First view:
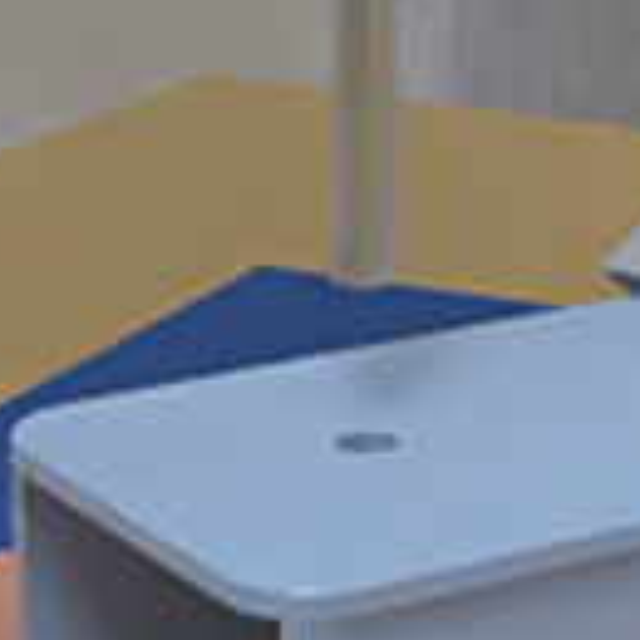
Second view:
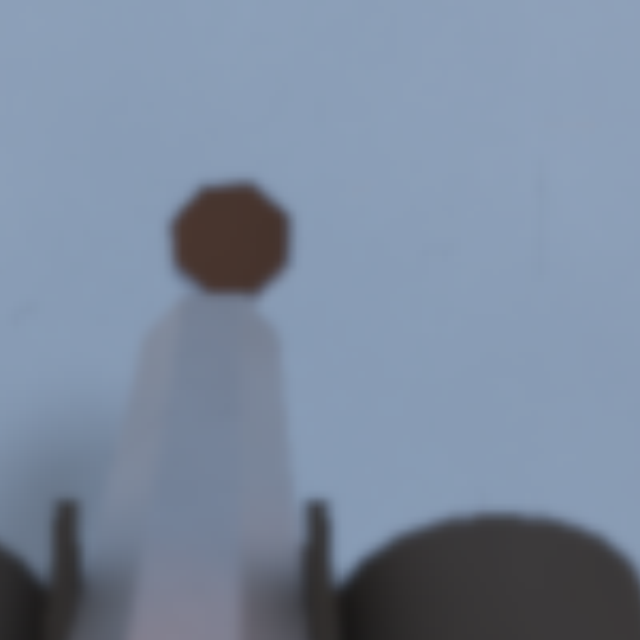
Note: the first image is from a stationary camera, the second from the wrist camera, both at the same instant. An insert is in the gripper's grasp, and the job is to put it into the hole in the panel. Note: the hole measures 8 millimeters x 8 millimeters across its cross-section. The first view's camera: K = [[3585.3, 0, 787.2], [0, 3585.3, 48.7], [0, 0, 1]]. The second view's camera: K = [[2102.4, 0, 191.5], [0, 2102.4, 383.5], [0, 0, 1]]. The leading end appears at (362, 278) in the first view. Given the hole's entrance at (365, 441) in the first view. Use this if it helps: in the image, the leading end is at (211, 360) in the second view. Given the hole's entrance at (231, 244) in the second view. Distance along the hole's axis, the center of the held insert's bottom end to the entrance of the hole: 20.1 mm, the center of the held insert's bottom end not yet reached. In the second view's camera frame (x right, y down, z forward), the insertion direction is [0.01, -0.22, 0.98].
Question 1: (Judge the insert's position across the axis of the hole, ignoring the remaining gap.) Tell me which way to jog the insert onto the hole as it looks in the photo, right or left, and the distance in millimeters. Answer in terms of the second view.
Right, 1 millimeter

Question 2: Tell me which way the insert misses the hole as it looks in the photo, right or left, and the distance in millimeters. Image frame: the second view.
Left, 1 millimeter

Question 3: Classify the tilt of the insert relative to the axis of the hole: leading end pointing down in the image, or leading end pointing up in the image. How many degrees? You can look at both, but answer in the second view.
1° down

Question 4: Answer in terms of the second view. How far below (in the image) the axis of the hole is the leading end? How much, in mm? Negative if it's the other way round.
+3

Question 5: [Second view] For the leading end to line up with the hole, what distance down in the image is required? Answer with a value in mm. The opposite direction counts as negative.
-3

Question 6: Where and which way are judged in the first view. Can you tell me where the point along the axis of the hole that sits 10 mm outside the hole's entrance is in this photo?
(365, 365)

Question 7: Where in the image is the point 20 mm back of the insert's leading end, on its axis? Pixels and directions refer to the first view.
(364, 123)

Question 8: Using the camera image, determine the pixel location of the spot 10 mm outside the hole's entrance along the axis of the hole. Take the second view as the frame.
(232, 270)

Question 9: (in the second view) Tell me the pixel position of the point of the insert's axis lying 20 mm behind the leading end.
(205, 446)

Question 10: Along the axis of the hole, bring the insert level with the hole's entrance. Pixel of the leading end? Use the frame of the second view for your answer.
(212, 296)

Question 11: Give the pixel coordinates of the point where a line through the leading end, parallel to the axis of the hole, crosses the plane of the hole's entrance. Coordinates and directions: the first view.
(362, 431)

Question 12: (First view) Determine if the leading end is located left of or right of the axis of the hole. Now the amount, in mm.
0 mm
